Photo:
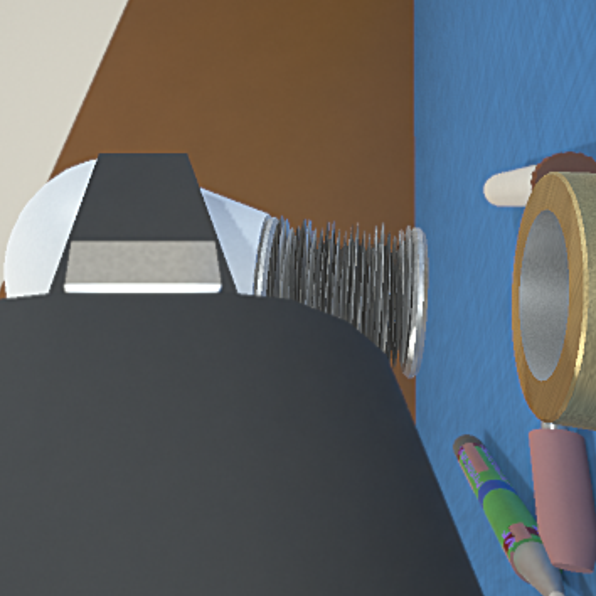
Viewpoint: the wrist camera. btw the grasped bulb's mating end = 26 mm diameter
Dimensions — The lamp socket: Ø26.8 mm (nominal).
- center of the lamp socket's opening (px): (541, 293)
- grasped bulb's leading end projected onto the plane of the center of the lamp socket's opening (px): (539, 315)
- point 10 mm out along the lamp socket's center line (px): (470, 286)
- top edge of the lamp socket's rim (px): (543, 210)

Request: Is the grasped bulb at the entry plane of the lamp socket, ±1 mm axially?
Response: no
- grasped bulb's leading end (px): (419, 302)
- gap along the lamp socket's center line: 17 mm
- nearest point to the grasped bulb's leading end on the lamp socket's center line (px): (420, 281)
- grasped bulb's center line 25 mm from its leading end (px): (269, 286)
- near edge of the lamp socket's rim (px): (569, 295)
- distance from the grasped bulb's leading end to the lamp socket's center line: 3 mm
